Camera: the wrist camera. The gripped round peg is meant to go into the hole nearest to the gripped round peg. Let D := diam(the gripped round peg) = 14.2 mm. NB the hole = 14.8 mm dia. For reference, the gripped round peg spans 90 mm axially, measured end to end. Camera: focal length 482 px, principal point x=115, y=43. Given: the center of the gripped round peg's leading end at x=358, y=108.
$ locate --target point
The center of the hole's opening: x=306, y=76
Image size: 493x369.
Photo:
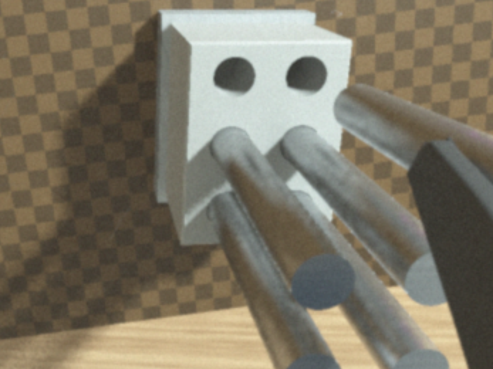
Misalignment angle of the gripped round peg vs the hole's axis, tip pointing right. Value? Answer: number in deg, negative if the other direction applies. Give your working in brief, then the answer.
Tip at x=358, y=108
30 mm back along its center line: x=421, y=141
If it were straight, that would be at x=430, y=154
The difference has a component of 10.7 px left
At about 4.28 px/mm, that's 10.7 / 4.28 = 2.5 mm
Its tail end leans asin(2.5 / 30) = 5° that way, so its tip points right
Answer: 5
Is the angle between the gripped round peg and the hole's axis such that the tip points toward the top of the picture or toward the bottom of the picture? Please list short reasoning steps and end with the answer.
Tip at x=358, y=108
30 mm back along its center line: x=421, y=141
If it were straight, that would be at x=430, y=154
The difference has a component of 13.2 px toward the top of the picture
At about 4.17 px/mm, that's 13.2 / 4.17 = 3.2 mm
Its tail end leans asin(3.2 / 30) = 6° that way, so its tip points toward the bottom of the picture
Answer: down
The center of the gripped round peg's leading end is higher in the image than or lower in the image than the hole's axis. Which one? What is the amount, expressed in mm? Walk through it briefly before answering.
Tip at x=358, y=108, hole at x=306, y=76
Gap along the axis ≈ 30.6 mm
Pushed straight in, it lands at x=310, y=77
Its miss has a component of 1.1 px toward the bottom of the picture
Scale that way ≈ 2.77 px/mm
Offset = 1.1 / 2.77 = 0.4 mm
Answer: lower, 0.4 mm
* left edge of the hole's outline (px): x=285, y=76
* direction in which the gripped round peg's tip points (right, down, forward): [0.03, -0.12, 0.99]
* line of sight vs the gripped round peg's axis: 28°
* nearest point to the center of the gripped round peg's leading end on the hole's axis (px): x=353, y=106
